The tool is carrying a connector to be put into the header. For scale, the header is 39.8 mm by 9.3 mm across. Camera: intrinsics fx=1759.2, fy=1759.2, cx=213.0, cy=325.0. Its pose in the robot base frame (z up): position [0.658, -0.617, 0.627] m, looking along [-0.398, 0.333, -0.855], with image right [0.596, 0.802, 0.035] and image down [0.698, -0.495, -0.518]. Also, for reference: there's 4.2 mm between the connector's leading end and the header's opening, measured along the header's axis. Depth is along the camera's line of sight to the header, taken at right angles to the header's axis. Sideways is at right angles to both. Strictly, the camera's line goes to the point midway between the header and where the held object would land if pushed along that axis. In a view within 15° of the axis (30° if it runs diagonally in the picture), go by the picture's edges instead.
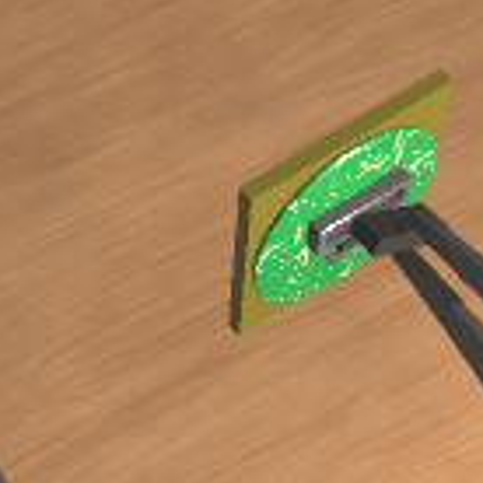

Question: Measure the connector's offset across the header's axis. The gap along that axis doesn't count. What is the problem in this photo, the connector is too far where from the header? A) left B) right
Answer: B
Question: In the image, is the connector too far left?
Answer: No
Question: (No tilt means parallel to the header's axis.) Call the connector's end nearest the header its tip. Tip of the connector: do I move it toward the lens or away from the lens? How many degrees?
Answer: Toward the lens, 6°
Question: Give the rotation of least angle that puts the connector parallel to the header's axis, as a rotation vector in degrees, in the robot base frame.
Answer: [0, 7, 0]
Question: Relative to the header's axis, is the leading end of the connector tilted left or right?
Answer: left
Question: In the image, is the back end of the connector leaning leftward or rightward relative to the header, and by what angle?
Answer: Rightward, 4°
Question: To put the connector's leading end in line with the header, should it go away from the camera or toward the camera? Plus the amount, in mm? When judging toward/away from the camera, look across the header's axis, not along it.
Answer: Hard to tell from this view: somewhere between 7.0 mm toward and 8.0 mm away. I'd look again from closer, or from another side.
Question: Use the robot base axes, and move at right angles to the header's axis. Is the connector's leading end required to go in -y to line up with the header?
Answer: yes
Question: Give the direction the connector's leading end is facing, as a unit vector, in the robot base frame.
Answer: [-0.99, -0.01, -0.13]
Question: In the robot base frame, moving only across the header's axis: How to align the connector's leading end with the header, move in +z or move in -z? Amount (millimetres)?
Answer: Hard to tell from this view: probably between 4.0 mm -z and 6.0 mm +z. I'd look again from closer, or from another side.
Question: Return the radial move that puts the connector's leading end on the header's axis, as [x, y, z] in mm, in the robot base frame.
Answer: [0.0, -6.9, 0.3]
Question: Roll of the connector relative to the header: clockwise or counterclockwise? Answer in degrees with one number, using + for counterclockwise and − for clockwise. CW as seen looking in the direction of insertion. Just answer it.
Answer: -27
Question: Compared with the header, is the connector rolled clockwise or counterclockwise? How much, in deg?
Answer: clockwise, 27 deg
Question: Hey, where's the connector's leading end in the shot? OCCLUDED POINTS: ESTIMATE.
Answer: [385, 216]
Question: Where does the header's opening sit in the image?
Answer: [365, 217]
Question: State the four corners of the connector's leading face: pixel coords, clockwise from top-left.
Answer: [355, 214], [421, 201], [413, 218], [347, 232]
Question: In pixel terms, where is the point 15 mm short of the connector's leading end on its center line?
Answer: [410, 239]
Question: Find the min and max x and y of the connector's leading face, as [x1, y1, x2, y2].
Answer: [347, 201, 421, 232]
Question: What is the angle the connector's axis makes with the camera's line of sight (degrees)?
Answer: 61 deg
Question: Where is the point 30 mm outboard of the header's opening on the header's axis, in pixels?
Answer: [413, 269]
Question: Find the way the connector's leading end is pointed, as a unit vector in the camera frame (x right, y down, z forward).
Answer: [-0.60, -0.62, 0.50]
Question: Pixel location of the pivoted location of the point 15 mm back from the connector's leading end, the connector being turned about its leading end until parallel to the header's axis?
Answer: [409, 242]
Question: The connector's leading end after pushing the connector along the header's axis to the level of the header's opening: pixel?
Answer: [378, 209]
